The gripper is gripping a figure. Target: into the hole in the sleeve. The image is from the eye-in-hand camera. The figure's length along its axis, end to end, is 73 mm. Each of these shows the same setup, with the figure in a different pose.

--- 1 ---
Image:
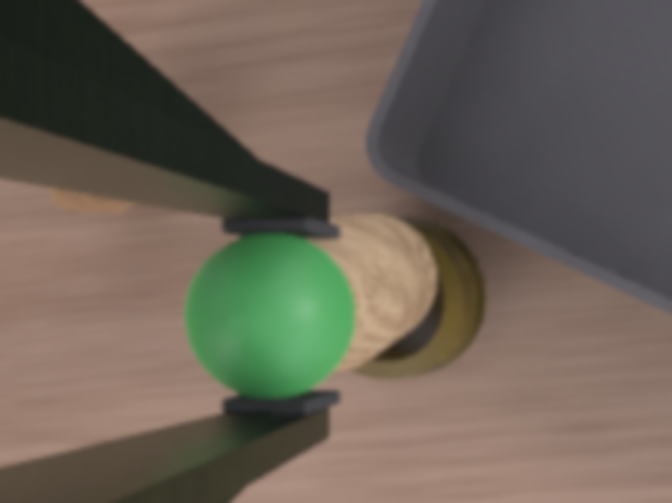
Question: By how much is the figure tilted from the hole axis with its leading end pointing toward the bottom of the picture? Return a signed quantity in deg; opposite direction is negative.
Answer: -4

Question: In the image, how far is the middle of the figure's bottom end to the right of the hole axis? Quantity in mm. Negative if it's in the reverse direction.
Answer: 0.4

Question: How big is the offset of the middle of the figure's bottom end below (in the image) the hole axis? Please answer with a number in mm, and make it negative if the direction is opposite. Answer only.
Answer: -5.7

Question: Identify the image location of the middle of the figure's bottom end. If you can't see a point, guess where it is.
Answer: [374, 277]

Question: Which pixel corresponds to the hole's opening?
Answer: [385, 301]

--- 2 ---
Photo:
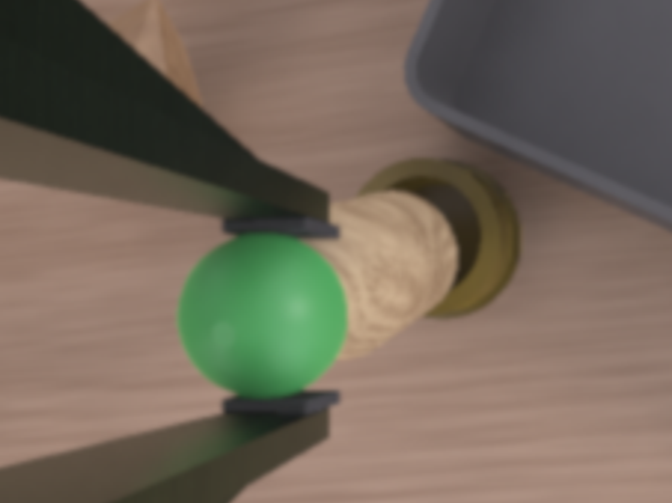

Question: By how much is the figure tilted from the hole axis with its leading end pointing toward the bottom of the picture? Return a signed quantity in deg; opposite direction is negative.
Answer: -9

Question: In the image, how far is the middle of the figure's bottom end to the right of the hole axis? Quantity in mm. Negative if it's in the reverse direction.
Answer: -2.9

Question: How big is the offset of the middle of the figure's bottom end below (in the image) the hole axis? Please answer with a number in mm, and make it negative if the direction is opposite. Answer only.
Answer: 4.1

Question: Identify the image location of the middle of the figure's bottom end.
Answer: [395, 255]

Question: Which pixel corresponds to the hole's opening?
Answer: [421, 237]

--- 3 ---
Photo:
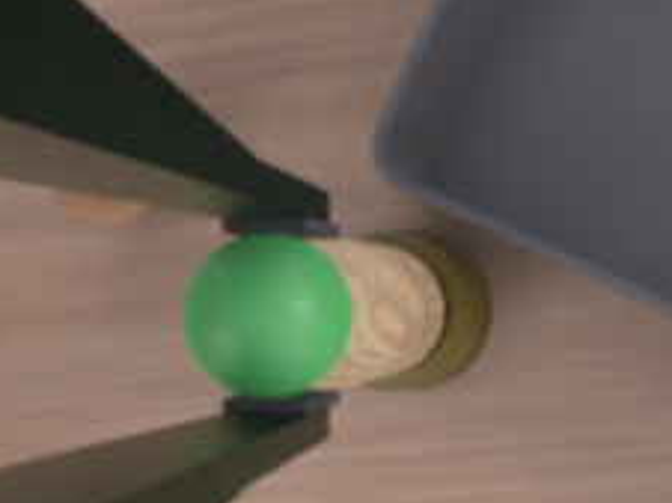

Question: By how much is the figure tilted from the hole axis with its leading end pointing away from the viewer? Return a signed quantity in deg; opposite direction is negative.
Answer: 0

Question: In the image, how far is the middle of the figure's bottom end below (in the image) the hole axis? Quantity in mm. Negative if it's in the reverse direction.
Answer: 0.0

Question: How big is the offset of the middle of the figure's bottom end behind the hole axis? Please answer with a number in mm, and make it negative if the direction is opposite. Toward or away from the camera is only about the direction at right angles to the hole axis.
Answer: 0.0

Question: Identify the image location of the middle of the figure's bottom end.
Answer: [381, 310]

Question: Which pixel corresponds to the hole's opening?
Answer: [389, 310]

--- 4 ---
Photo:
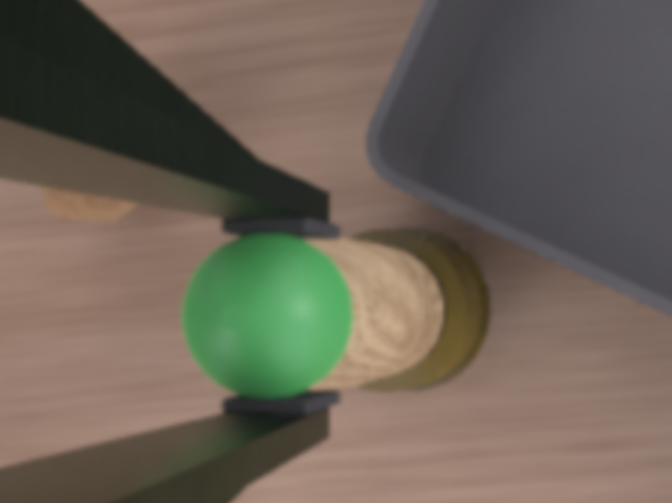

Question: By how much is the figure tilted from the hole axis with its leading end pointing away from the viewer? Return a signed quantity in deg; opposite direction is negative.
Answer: 0

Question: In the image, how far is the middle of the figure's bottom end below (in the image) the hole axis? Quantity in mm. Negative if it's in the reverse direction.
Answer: 0.1

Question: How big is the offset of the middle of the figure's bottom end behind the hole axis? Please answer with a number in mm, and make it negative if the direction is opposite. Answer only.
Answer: -0.1

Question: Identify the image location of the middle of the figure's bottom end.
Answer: [381, 310]

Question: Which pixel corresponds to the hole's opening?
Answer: [384, 310]

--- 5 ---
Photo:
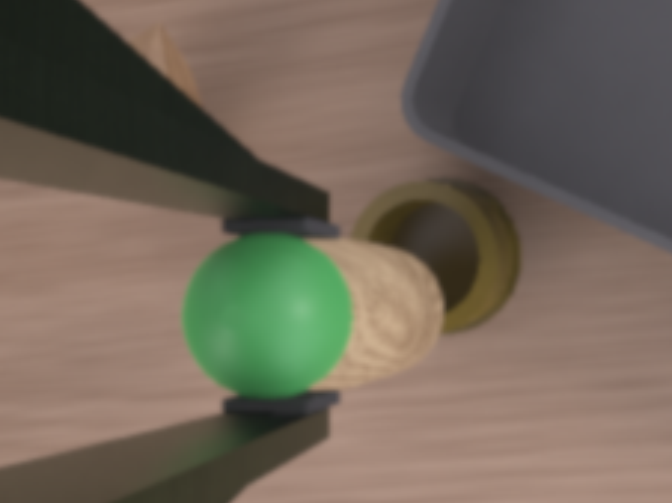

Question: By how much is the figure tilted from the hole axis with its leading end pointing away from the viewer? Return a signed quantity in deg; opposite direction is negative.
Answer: 3

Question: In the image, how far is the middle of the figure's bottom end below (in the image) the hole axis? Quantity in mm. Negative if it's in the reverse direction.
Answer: 9.4

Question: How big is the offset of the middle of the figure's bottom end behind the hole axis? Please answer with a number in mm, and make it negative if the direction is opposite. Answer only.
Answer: 6.7

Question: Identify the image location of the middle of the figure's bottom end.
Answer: [381, 310]

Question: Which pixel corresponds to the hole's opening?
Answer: [421, 259]

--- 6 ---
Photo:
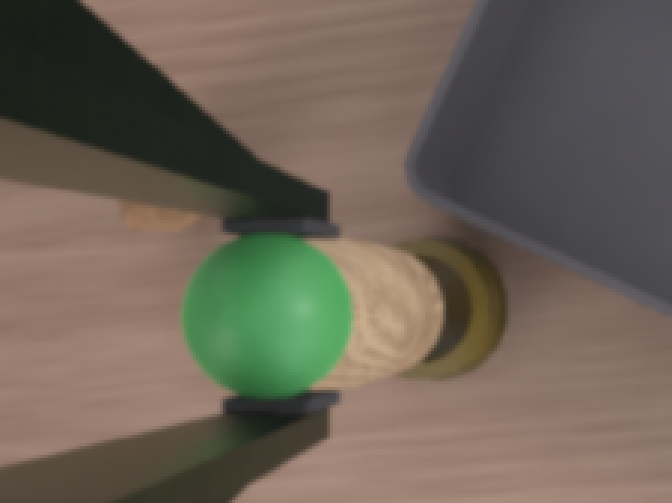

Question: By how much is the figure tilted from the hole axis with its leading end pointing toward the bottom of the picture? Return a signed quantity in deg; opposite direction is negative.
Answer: 0

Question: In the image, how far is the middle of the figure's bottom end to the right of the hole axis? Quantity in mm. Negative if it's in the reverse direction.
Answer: 0.0

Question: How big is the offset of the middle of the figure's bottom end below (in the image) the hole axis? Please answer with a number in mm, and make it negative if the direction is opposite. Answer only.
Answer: 0.0

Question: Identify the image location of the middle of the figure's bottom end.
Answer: [381, 310]

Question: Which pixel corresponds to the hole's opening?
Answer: [418, 309]

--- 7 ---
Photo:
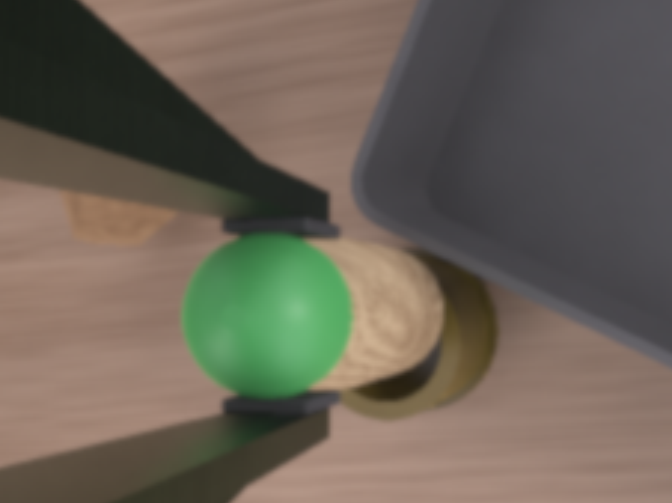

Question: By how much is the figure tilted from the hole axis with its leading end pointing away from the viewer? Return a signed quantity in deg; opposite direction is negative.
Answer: 8

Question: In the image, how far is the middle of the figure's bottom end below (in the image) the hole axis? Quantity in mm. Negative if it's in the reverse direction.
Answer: -6.3

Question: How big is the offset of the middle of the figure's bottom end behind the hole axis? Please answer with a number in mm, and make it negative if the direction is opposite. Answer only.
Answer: -3.2

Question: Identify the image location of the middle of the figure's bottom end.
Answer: [381, 310]

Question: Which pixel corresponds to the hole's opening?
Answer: [383, 340]

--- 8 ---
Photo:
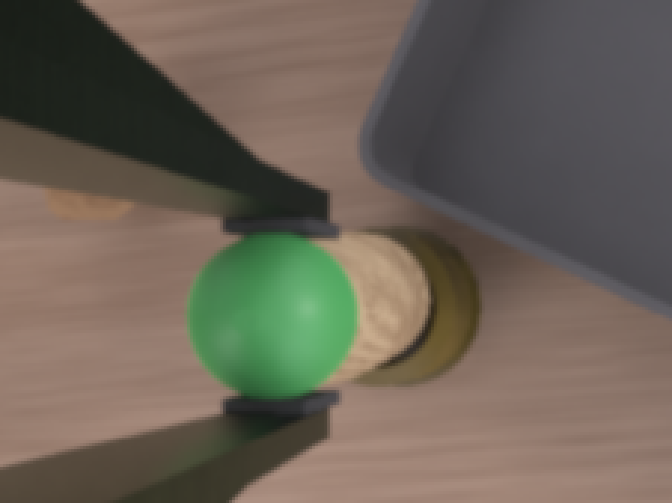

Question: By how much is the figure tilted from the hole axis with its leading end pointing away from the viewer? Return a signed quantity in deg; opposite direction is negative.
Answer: 4

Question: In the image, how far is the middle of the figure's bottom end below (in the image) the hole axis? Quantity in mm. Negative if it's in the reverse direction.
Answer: -2.0

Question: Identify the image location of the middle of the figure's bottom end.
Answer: [366, 298]

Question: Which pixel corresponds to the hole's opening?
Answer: [376, 307]
